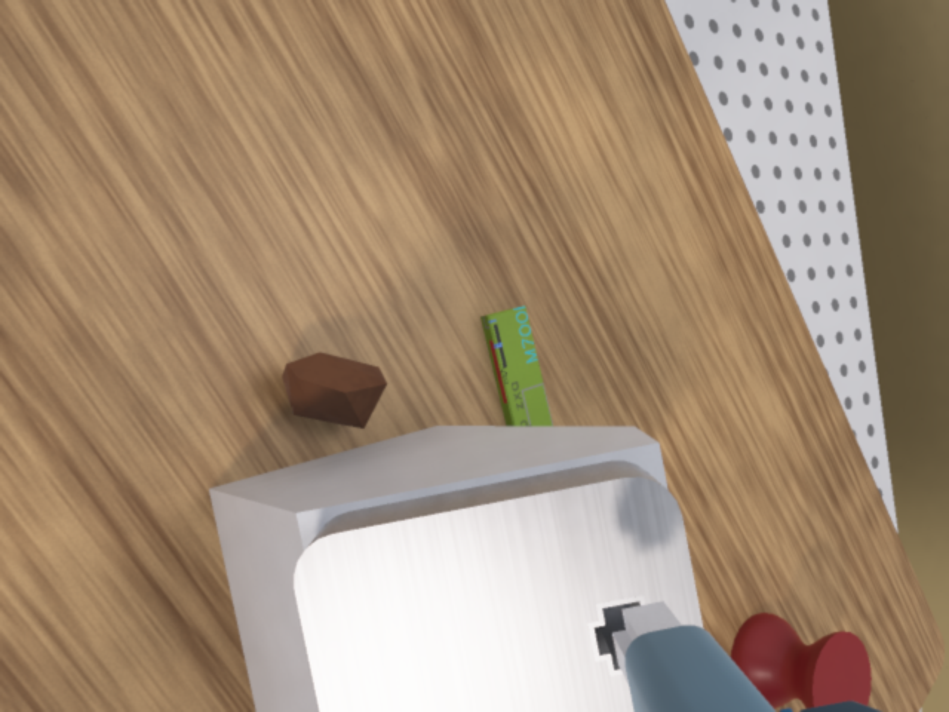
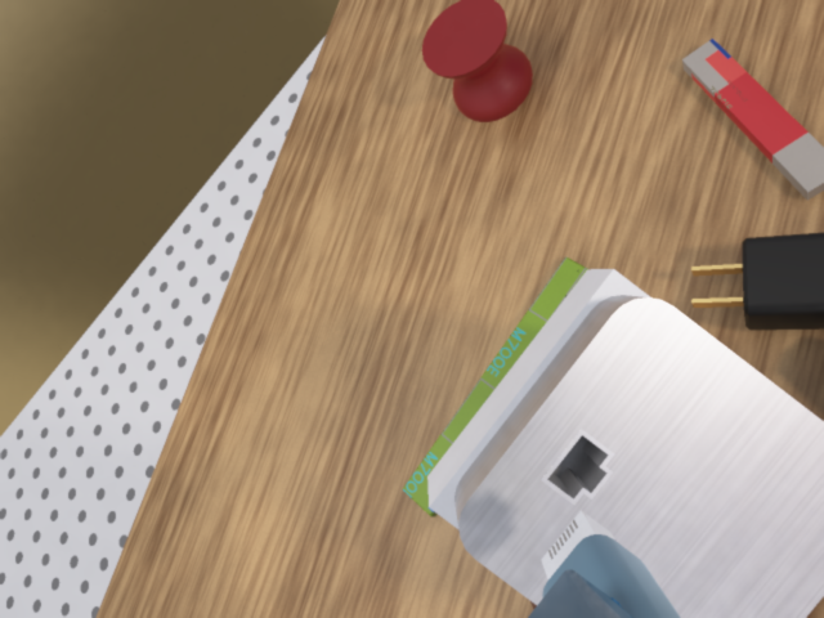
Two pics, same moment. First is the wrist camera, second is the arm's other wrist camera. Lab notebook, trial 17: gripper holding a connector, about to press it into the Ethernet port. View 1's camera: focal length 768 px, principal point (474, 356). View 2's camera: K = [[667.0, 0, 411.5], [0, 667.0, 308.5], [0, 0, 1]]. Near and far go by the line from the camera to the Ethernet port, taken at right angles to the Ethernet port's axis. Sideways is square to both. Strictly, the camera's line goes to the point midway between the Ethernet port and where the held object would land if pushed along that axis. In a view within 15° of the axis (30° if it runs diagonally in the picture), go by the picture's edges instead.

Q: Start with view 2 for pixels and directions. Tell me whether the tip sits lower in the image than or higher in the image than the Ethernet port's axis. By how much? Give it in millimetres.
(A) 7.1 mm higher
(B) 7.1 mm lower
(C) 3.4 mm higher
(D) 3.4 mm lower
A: B
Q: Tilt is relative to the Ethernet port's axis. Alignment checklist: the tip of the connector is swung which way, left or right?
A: right
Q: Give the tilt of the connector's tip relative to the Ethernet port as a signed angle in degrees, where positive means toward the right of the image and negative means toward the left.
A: +2°
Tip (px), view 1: (649, 640)
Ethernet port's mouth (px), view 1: (626, 635)
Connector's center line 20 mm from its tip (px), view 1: (685, 699)
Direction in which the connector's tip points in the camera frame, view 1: [-0.01, -0.01, 1.00]
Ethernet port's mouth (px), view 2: (577, 467)
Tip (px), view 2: (575, 545)
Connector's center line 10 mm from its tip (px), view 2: (587, 570)
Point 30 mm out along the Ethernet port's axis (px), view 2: (619, 518)
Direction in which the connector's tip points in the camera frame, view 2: [0.05, -0.06, 1.00]
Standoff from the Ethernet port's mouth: 24.4 mm
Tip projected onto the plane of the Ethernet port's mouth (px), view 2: (549, 499)
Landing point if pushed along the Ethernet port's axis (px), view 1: (620, 587)
